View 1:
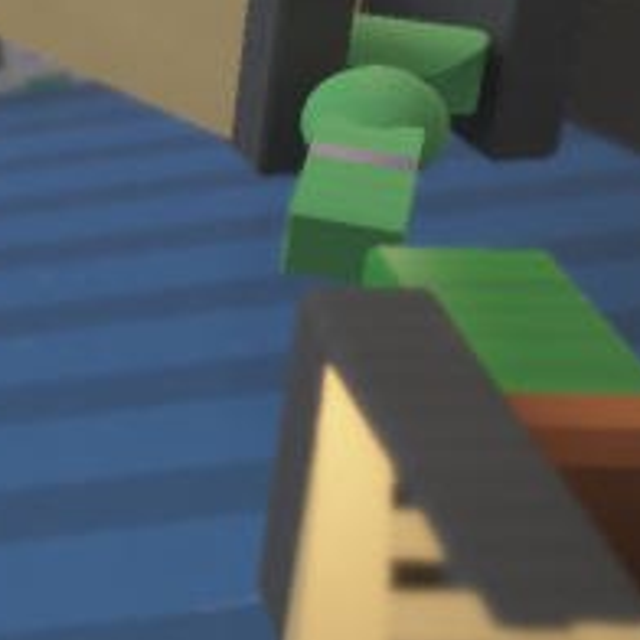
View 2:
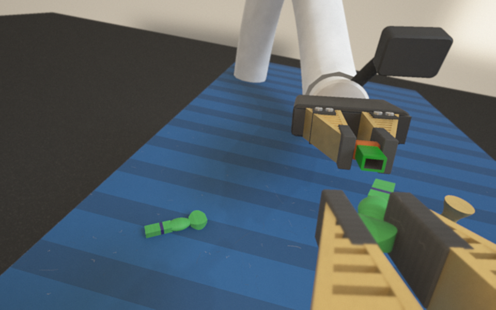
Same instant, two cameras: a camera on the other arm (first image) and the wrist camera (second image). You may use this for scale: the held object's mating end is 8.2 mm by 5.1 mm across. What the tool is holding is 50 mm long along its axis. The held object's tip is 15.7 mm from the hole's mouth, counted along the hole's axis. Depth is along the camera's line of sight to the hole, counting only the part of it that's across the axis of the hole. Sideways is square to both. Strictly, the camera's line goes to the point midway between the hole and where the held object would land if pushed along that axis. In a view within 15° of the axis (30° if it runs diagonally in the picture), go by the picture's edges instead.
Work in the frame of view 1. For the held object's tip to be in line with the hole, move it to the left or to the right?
right
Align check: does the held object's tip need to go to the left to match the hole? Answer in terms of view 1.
no
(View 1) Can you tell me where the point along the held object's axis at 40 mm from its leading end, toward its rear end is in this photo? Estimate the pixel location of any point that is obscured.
(389, 68)
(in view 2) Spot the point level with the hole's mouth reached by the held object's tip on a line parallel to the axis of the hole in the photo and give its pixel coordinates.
(375, 172)
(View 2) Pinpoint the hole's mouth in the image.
(373, 164)
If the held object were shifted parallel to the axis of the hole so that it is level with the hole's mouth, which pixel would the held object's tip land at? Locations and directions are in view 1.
(409, 362)
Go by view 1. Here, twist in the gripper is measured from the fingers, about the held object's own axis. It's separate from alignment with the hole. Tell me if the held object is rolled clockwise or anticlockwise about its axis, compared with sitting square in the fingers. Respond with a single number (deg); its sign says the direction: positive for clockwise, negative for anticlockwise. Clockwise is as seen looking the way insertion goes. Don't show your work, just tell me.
0
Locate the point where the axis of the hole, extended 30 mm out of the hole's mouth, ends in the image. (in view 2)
(391, 191)
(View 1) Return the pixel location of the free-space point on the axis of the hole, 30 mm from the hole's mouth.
(321, 125)
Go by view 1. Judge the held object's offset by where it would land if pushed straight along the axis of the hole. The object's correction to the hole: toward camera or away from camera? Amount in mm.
Toward camera, 2 mm.
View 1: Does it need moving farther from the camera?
No.
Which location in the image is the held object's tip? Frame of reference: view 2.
(384, 185)
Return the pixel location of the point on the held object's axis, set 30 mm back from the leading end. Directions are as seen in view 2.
(373, 214)
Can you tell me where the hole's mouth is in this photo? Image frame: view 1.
(448, 306)
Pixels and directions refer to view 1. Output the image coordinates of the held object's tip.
(341, 252)
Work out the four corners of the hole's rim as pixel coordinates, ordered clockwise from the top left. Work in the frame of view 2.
(365, 158), (383, 159), (381, 170), (363, 168)
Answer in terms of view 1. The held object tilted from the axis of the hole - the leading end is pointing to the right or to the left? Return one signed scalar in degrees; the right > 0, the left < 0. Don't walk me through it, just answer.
-18
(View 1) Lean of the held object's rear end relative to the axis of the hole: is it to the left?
no
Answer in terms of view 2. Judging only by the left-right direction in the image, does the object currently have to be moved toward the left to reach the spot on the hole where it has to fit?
Yes
